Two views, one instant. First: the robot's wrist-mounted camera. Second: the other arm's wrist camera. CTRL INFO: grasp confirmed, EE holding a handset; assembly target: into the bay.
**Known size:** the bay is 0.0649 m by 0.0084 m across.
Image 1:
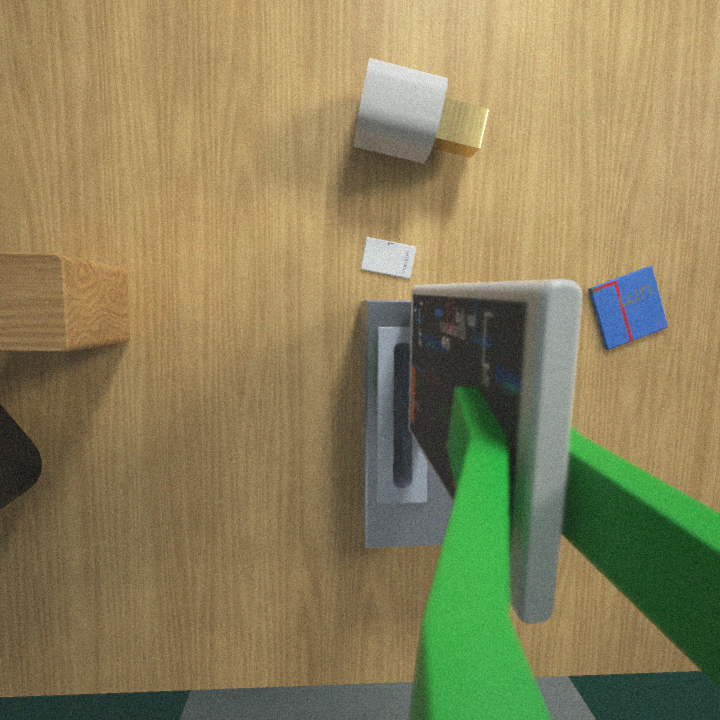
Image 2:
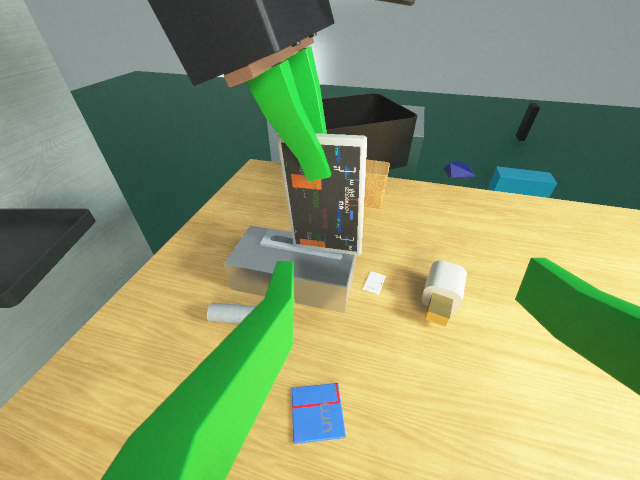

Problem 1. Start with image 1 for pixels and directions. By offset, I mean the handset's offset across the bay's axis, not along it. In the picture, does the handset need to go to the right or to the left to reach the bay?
It needs to go to the left.
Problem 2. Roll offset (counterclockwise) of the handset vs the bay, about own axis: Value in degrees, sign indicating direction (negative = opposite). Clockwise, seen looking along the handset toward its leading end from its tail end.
0
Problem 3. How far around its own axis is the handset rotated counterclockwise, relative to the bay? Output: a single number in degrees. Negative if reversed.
0
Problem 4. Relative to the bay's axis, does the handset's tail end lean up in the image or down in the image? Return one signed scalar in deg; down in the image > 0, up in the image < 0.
+3
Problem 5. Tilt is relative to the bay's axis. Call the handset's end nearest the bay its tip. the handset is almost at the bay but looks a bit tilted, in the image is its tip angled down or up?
its tip is angled up.
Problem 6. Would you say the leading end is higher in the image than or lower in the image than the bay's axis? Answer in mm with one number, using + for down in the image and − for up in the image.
-25
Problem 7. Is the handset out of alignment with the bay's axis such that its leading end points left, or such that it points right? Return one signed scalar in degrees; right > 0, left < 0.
-1
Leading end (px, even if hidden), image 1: (417, 361)
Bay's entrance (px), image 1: (403, 417)
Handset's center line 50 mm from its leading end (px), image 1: (452, 388)
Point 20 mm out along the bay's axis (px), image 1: (411, 430)
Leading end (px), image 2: (326, 249)
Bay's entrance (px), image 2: (302, 242)
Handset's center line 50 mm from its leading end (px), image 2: (324, 204)
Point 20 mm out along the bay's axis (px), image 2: (301, 226)
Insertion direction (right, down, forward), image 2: [0.00, 0.75, 0.66]
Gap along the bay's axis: 2 mm
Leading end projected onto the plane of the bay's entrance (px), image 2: (326, 250)
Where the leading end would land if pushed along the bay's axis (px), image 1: (416, 360)
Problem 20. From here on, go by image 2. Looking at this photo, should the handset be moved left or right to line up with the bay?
It should be moved left.
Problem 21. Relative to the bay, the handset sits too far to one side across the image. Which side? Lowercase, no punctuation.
right
